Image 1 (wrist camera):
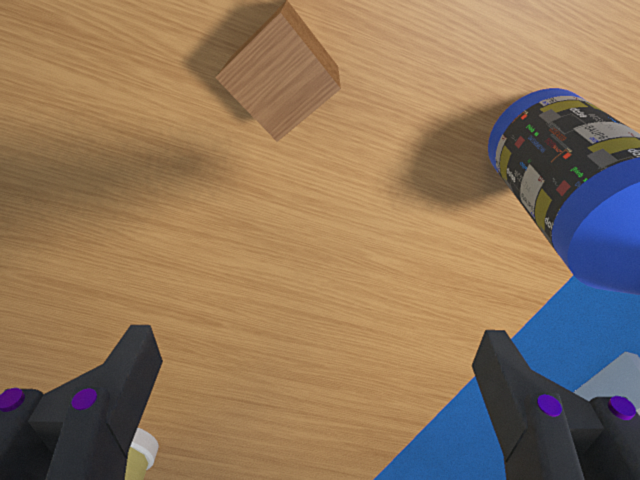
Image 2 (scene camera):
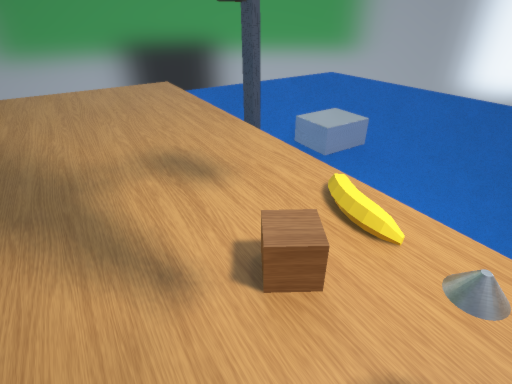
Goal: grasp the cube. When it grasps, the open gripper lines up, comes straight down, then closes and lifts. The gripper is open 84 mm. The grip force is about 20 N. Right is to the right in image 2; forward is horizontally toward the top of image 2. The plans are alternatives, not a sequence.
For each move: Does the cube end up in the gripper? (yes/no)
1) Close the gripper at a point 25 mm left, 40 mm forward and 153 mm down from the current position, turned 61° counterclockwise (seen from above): no
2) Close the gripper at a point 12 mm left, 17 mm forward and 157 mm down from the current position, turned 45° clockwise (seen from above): yes
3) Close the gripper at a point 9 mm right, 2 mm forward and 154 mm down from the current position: no
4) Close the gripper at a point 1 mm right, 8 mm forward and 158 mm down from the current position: no
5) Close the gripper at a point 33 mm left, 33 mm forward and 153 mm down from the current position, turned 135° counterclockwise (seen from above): no
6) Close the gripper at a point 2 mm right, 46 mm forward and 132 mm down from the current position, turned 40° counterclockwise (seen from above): no
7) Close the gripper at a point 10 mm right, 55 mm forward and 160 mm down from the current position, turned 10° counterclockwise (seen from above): no
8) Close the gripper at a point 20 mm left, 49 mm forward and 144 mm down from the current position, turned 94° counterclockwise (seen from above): no
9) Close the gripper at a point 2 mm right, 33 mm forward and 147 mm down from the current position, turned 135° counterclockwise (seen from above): yes
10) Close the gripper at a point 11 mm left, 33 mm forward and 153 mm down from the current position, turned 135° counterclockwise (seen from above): yes
